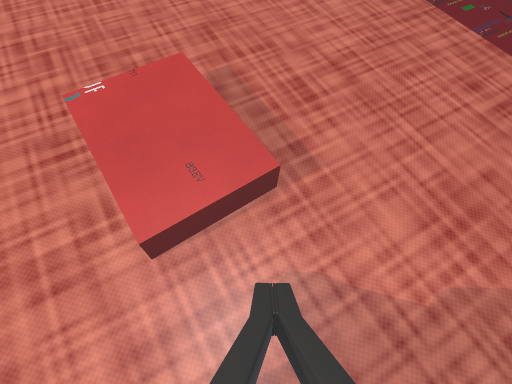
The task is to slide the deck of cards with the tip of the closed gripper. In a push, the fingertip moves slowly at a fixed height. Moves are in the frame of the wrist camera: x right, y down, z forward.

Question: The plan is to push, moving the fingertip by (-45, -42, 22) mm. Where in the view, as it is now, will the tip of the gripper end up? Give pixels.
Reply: (166, 182)

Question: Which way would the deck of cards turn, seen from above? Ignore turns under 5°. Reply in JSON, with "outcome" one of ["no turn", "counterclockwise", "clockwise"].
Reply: {"outcome": "clockwise"}
